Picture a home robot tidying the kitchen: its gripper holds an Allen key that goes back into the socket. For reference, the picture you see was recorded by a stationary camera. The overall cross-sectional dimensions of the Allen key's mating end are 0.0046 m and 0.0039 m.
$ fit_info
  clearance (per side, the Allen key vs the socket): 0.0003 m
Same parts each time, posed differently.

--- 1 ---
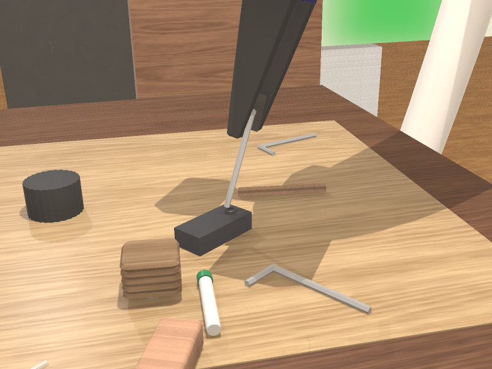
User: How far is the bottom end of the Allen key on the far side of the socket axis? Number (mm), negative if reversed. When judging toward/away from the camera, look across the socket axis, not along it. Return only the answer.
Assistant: -2
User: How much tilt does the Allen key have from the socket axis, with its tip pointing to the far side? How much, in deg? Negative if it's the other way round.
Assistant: -3.1
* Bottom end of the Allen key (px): x=226, y=206
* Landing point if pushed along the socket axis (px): x=226, y=210
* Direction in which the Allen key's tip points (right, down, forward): [-0.25, 0.92, 0.31]
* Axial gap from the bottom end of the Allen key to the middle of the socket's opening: 3 mm

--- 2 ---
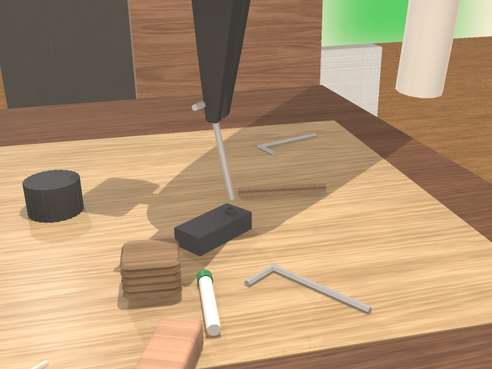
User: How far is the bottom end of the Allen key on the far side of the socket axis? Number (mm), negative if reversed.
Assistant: -1
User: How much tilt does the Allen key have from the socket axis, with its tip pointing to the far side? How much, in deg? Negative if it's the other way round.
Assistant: -9.5
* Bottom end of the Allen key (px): x=231, y=199
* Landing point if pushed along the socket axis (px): x=232, y=209
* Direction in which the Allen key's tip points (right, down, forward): [0.20, 0.95, 0.23]
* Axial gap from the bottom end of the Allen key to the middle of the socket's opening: 8 mm

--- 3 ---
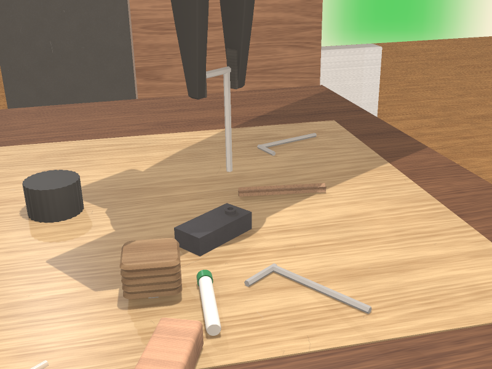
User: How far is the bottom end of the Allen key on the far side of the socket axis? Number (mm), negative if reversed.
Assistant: 0
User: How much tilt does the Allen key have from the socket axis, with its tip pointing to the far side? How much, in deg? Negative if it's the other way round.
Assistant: 0.0
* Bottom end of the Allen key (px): x=229, y=171
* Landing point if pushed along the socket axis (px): x=230, y=208
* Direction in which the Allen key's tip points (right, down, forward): [0.02, 0.92, 0.38]
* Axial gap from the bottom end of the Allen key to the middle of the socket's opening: 29 mm
